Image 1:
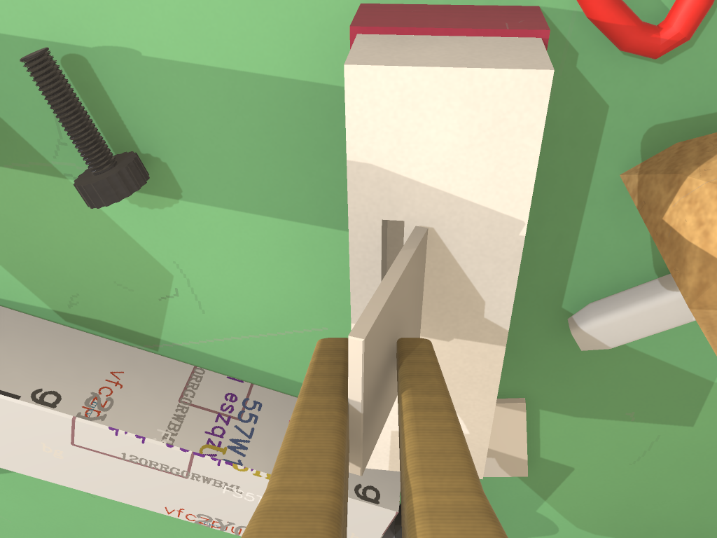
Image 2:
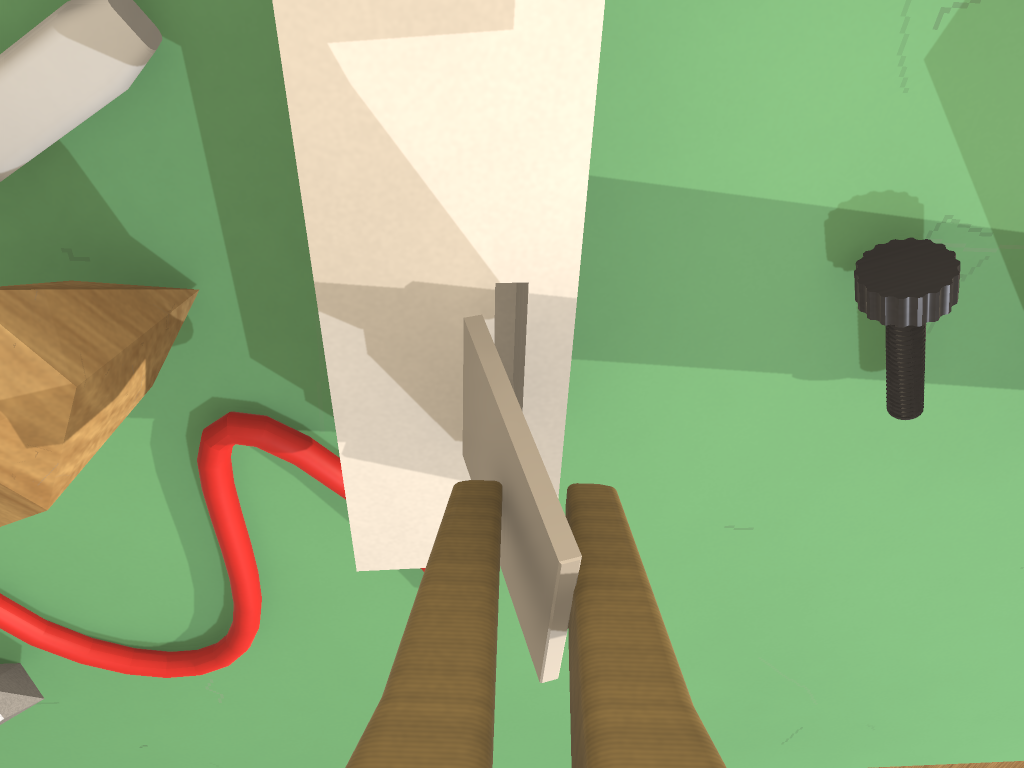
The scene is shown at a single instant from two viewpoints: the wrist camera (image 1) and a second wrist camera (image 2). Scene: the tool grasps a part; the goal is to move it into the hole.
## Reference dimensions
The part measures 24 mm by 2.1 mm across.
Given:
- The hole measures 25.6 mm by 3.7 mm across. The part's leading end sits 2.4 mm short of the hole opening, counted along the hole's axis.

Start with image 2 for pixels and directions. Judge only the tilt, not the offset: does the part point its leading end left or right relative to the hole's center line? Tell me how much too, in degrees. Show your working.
Leading end at [471, 389]
30 mm back along its center line: [552, 609]
If it were straight, that would be at [485, 602]
The difference has a component of 66.1 px right
At about 10.48 px/mm, that's 66.1 / 10.48 = 6.3 mm
Its tail end leans asin(6.3 / 30) = 12° that way, so its leading end points left
Answer: Left, 12°
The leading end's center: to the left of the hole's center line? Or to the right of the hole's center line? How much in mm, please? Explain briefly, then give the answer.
Leading end at [471, 389], hole at [509, 370]
Gap along the axis ≈ 2.4 mm
Pushed straight in, it lands at [470, 376]
Its miss has a component of 39.3 px left
Scale that way ≈ 8.27 px/mm
Offset = 39.3 / 8.27 = 4.8 mm
Answer: Left, 4.8 mm
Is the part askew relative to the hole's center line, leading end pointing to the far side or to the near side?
Near side
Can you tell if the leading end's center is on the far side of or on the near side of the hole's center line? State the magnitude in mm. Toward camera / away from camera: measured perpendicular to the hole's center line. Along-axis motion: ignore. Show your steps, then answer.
Image 2: leading end at [471, 389], hole at [509, 370]
Image 1: leading end at [417, 288], hole at [391, 281]
Let g be the gap along the axis, d the offset away from image 2's camera, and s the offset to the right in image 2
s ≈ -4.8 mm
In image 2 it looks 1.7 mm out along the axis: 0.66 g + 0.75 d + 0.03 s = 1.7
In image 1 it looks 0.6 mm out along the axis: 0.61 g - 0.78 d + 0.13 s = 0.6
Solving: g = 2.4 mm, d = 0.3 mm
Answer: Far side, 0.3 mm
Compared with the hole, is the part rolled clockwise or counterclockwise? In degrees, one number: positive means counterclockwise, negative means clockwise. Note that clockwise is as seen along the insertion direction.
0
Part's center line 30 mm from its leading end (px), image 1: [360, 402]
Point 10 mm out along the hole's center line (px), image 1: [387, 318]
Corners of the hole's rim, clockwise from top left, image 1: [381, 219], [404, 220], [400, 336], [380, 334]
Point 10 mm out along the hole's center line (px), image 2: [516, 428]
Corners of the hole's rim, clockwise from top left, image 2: [495, 283], [528, 282], [520, 444], [492, 445]
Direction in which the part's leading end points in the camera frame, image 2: [-0.29, -0.71, 0.64]
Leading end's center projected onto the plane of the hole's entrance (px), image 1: [418, 280]
